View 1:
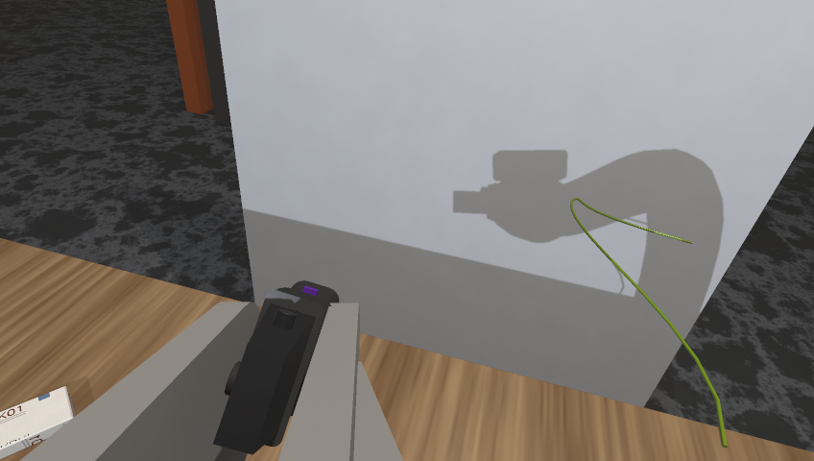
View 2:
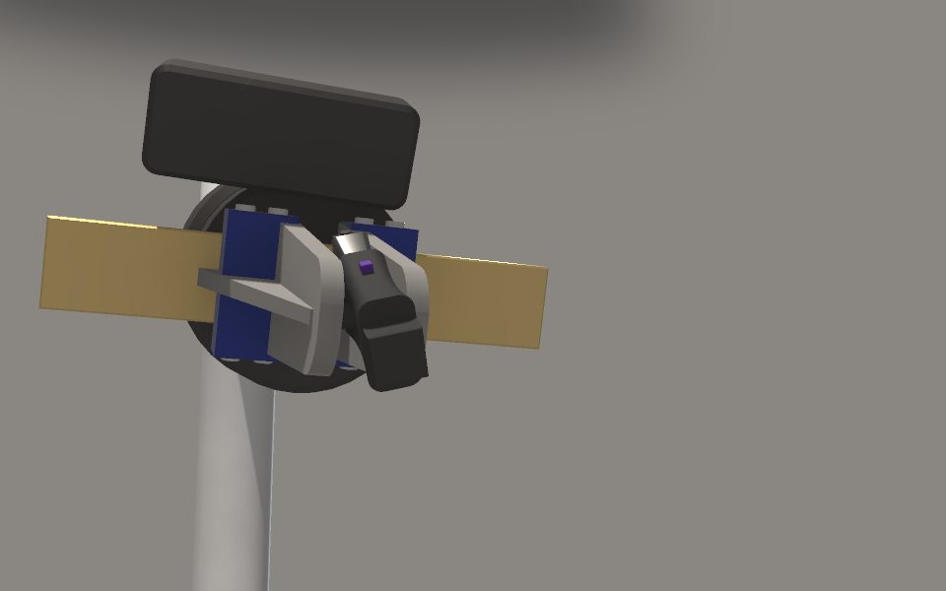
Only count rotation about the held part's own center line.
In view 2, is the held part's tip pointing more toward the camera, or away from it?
toward
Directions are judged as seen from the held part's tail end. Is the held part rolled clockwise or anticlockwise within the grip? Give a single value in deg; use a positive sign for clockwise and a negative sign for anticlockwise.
16.6
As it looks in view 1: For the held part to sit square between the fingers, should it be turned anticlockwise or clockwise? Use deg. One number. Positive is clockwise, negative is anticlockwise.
-16.6
